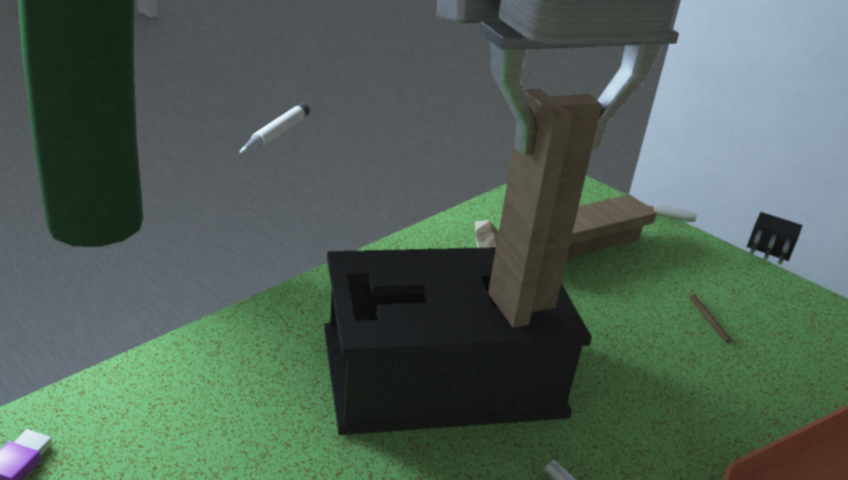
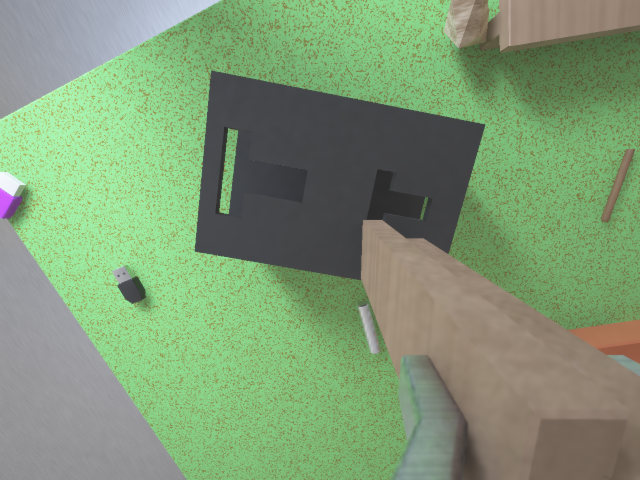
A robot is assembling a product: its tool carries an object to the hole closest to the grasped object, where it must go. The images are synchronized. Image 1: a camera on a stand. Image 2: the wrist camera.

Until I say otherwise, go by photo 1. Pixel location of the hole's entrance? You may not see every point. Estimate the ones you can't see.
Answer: [513, 290]
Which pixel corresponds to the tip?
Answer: [525, 306]
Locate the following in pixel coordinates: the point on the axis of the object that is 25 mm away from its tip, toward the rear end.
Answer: [532, 272]
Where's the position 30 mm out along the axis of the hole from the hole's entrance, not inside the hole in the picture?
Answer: [520, 250]
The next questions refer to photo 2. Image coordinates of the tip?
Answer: [391, 249]
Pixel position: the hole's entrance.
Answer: [400, 204]
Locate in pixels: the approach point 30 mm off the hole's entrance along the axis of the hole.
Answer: [417, 210]
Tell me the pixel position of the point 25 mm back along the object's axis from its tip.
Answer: [404, 262]
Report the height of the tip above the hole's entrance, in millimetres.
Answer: 7
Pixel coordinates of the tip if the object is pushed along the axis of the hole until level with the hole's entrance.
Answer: [389, 246]
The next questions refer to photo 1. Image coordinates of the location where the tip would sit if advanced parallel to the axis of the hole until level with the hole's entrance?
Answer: [523, 314]
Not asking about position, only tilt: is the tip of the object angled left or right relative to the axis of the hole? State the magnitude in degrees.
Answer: 0°
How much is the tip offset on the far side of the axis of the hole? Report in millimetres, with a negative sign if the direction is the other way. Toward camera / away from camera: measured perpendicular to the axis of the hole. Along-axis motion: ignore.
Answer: -23
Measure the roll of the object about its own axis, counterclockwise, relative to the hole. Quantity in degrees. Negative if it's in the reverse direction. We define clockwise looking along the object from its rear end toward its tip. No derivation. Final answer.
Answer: 10
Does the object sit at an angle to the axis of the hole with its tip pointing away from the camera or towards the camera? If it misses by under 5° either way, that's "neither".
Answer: neither
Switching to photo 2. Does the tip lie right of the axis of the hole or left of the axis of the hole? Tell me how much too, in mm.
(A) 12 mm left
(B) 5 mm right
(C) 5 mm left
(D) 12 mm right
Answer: C
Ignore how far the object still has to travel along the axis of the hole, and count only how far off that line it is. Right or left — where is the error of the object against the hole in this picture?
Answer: Left
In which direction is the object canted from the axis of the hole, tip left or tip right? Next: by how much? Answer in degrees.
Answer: 0°
